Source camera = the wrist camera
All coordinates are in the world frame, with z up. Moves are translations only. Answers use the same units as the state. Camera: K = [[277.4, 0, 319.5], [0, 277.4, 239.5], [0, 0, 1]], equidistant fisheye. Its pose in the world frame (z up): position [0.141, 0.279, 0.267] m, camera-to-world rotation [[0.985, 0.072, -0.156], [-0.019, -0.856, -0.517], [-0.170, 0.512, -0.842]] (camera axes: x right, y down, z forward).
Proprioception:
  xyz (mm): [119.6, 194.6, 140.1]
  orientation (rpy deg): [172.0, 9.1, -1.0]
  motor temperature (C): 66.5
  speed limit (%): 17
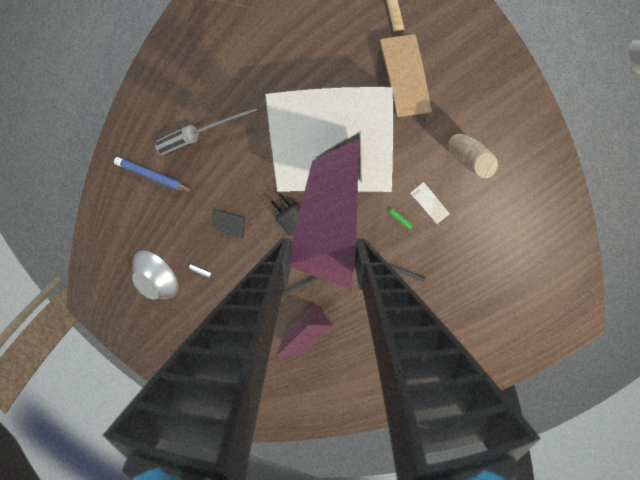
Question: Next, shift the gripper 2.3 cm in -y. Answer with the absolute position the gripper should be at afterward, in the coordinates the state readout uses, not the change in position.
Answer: [119.6, 171.6, 140.1]
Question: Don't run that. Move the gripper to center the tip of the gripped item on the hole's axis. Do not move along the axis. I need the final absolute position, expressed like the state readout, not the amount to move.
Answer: [120.8, 195.7, 140.1]
